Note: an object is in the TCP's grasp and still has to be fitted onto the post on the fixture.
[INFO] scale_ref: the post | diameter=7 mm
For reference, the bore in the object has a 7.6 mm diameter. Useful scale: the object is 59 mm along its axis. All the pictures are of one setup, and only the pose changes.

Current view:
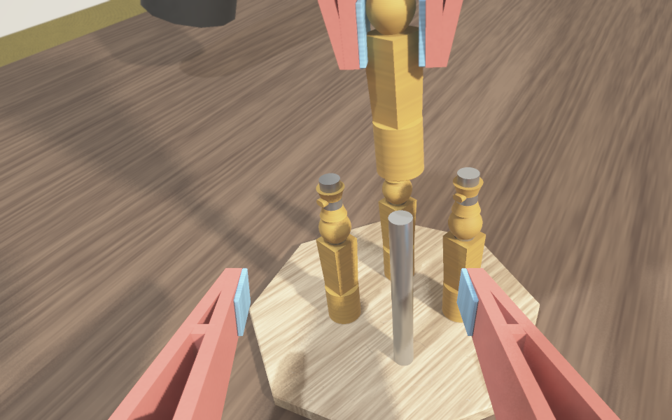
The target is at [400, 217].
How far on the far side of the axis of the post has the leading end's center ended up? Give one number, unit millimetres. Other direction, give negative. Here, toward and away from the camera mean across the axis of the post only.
2

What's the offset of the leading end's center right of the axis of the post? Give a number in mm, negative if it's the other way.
0

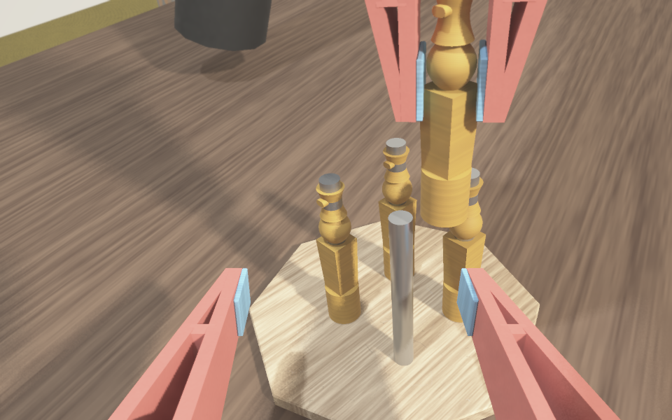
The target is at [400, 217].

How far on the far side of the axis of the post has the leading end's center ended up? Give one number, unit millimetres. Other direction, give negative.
-2

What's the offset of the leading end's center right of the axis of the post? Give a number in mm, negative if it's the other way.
12
